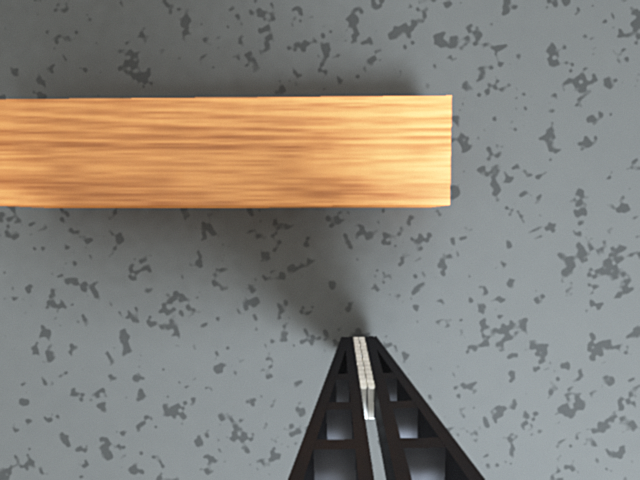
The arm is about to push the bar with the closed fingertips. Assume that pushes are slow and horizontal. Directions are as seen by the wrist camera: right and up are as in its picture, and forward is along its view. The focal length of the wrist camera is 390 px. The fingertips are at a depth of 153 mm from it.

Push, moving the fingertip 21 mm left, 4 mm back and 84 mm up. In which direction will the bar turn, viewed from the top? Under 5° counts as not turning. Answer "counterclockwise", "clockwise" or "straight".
counterclockwise

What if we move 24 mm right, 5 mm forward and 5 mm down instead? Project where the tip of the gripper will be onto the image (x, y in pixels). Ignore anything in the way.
(417, 357)
